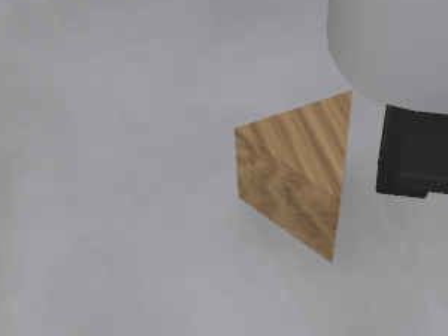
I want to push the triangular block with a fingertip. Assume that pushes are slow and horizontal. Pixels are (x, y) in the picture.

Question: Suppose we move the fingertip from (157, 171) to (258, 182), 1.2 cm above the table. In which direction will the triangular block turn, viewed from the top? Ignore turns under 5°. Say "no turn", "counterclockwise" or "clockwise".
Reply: no turn

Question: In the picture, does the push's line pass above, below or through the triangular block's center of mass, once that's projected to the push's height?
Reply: Through it

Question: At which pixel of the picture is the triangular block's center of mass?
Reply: (306, 174)

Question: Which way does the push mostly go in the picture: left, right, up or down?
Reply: right
